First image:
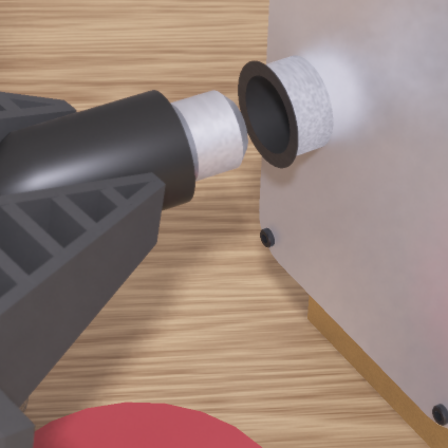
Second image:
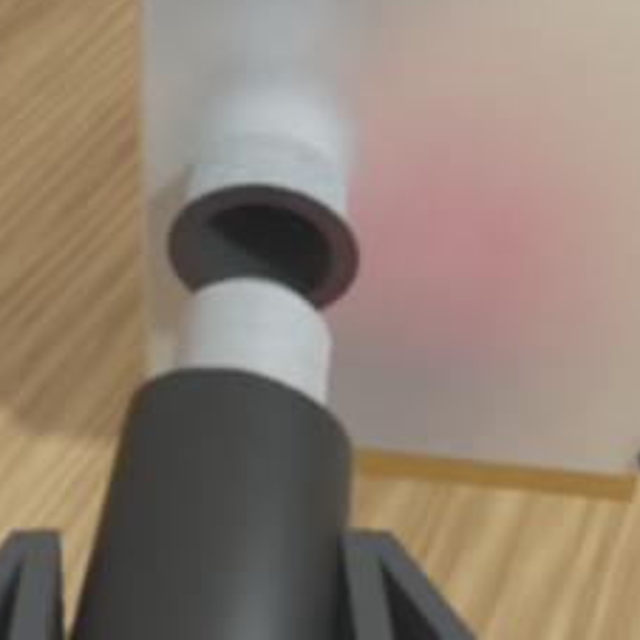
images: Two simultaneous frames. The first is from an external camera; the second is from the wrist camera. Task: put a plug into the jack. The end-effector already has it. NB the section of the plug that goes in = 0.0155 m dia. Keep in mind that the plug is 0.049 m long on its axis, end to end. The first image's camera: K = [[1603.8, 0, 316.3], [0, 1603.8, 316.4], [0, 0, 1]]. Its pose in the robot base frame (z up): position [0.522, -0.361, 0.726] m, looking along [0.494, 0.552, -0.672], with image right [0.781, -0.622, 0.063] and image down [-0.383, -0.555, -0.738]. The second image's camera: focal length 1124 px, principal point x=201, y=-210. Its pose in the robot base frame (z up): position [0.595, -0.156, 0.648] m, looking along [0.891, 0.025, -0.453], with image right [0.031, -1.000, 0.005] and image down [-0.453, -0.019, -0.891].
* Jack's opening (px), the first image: x=267, y=114
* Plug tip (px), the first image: x=235, y=126
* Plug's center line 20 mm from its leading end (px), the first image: x=140, y=155
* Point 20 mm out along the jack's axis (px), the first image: x=178, y=144
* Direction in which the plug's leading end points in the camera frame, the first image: [0.87, -0.32, 0.38]
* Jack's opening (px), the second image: x=262, y=254
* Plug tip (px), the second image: x=258, y=312
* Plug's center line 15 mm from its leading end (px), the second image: x=236, y=450
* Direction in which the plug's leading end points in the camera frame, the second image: [0.19, -0.48, 0.86]
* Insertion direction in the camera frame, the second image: [0.11, -0.45, 0.89]
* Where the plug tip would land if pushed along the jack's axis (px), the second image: x=262, y=254
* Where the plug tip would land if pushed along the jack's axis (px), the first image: x=267, y=115
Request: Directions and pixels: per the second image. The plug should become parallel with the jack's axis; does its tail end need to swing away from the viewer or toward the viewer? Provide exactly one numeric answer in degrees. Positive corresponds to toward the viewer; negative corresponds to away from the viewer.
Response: 2
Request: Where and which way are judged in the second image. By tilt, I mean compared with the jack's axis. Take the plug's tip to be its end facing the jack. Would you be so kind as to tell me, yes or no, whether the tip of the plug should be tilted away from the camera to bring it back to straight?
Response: Yes
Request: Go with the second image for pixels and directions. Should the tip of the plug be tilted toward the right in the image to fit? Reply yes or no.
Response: no
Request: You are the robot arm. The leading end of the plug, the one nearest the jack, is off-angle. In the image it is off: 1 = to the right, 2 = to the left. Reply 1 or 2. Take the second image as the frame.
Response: 1
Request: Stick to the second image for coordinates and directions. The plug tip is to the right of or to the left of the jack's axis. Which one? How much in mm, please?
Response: 0.0 mm
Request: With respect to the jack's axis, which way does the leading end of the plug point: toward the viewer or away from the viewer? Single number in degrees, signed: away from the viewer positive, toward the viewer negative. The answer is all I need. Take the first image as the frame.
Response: -5
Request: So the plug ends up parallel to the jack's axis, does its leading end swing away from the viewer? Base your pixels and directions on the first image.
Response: Yes
